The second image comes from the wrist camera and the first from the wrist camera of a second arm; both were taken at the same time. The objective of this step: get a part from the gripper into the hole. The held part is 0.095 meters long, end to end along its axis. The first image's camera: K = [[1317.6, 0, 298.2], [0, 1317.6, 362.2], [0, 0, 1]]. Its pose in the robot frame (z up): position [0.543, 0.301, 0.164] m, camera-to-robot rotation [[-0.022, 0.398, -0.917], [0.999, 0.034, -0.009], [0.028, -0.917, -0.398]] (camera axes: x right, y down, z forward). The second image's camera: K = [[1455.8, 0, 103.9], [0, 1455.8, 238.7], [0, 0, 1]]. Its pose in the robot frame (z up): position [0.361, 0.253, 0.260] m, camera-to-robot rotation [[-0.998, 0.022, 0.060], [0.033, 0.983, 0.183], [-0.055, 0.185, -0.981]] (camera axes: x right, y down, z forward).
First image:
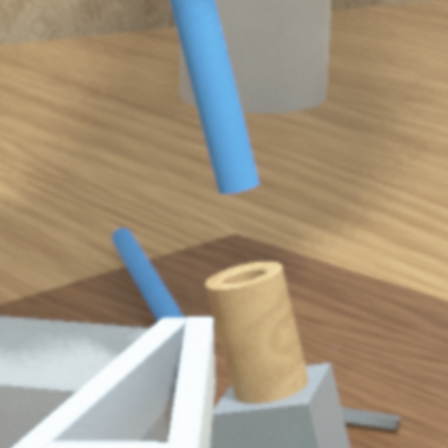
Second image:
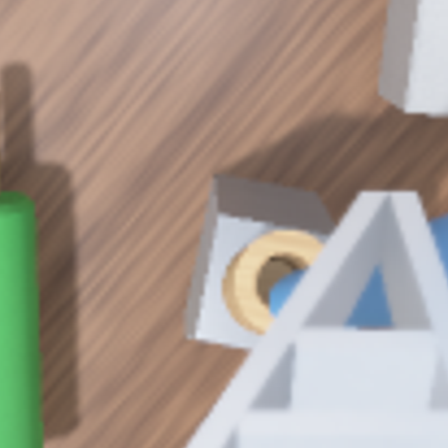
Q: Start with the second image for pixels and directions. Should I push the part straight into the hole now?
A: No. Shift the part 2.6 mm up in the image. Then guide it straight in.
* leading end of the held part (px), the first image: [238, 187]
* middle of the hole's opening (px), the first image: [243, 275]
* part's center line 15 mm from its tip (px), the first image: [214, 90]
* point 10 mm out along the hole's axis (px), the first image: [228, 213]
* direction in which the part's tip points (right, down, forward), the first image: [0.22, 0.92, 0.33]
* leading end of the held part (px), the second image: [298, 302]
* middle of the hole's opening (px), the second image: [286, 282]
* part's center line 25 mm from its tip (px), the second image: [336, 294]
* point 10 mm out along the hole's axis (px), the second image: [297, 279]
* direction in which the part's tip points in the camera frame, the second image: [0.00, 0.07, 1.00]
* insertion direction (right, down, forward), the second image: [0.01, 0.06, 1.00]
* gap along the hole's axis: 13.7 mm
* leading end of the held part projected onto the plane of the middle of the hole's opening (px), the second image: [283, 305]
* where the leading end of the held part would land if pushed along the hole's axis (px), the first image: [259, 272]
